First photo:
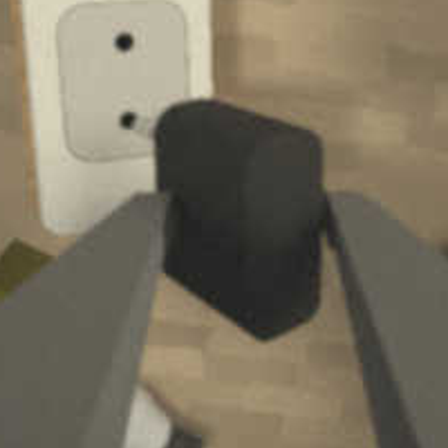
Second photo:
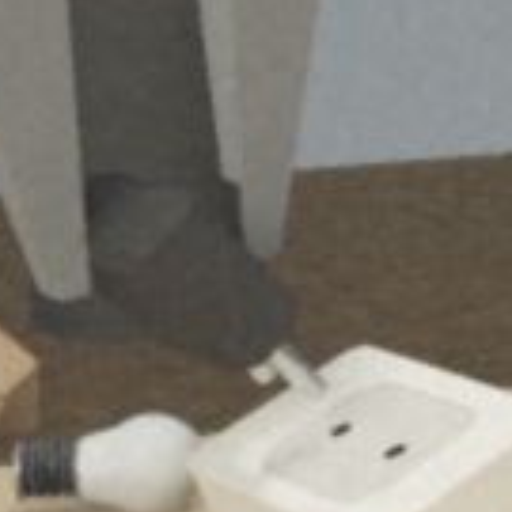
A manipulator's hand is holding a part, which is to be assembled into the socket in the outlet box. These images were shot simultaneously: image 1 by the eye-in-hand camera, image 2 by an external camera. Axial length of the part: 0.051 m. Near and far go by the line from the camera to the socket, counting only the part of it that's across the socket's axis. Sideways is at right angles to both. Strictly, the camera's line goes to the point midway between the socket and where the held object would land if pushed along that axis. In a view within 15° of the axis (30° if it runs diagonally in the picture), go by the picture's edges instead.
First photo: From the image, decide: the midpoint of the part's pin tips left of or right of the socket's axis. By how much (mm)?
right, 1.5 mm
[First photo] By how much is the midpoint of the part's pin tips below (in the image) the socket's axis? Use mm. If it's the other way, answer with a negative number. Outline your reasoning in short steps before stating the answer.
Leading end at (142, 164), socket at (126, 82)
Gap along the axis ≈ 9.3 mm
Pushed straight in, it lands at (135, 152)
Its miss has a component of 70.8 px down in the image
Scale that way ≈ 4.02 px/mm
Offset = 70.8 / 4.02 = 17.6 mm
So: 17.6
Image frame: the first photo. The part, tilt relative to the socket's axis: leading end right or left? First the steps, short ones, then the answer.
Leading end at (142, 164)
50 mm back along its center line: (292, 240)
If it were straight, that would be at (203, 264)
The difference has a component of 96.0 px right
At about 5.64 px/mm, that's 96.0 / 5.64 = 17.0 mm
Its tail end leans asin(17.0 / 50) = 20° that way, so its leading end points left
So: left
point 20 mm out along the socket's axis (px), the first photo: (143, 102)
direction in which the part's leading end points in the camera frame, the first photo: [-0.60, -0.19, 0.78]
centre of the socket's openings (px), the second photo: (368, 440)
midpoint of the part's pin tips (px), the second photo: (295, 384)
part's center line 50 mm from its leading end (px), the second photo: (109, 214)
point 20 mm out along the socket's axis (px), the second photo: (326, 350)
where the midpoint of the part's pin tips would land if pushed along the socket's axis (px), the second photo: (314, 424)
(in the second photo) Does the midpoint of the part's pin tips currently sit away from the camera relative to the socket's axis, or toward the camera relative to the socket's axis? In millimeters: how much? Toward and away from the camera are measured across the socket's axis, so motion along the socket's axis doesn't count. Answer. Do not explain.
away, 16.0 mm
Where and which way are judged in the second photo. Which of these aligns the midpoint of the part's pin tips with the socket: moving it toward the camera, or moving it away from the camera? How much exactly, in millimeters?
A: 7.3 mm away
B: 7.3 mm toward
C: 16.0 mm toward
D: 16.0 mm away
C
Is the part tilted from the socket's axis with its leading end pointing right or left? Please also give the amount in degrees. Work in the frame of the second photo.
right, 18°
